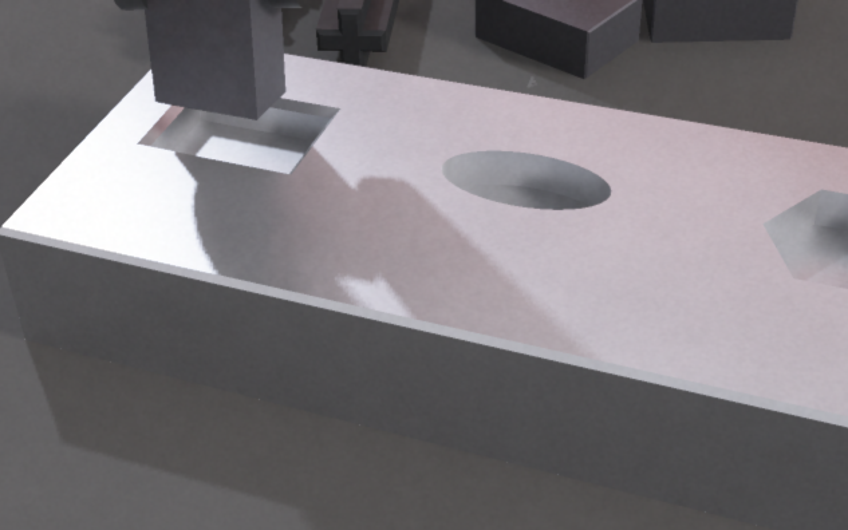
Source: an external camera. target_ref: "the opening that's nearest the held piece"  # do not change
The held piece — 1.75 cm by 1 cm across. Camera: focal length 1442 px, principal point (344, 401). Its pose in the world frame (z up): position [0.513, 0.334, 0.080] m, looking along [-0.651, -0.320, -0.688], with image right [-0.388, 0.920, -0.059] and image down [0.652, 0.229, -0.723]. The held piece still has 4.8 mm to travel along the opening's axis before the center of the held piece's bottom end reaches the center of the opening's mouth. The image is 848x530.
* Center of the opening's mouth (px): (239, 126)
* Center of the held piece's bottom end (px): (220, 98)
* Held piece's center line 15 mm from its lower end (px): (213, 5)
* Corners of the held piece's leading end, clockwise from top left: (155, 103), (185, 76), (286, 93), (257, 121)
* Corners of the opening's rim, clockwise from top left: (195, 87), (330, 111), (287, 168), (147, 141)
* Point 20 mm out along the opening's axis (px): (224, 9)
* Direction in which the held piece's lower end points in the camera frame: [0.02, 0.79, 0.61]
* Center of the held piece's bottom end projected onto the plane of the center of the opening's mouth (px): (224, 125)

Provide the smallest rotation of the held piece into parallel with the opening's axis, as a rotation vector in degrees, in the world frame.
[0, 6, 0]

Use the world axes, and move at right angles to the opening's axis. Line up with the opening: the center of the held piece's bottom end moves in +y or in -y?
+y

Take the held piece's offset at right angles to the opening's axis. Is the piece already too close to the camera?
No

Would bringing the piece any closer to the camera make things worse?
No

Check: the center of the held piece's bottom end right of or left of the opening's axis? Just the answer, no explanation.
Left

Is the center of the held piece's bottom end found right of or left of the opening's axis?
Left

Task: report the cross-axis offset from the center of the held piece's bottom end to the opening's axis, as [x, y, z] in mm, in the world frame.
[-0.5, 2.4, 0.0]

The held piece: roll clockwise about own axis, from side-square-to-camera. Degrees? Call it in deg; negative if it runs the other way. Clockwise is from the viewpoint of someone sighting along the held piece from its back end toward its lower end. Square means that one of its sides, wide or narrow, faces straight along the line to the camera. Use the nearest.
+29

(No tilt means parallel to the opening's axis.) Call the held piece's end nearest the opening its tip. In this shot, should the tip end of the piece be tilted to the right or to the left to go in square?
It should be tilted to the right.

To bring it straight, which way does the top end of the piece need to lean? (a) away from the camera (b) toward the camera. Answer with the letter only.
b

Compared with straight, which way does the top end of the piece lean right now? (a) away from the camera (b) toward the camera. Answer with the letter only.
a
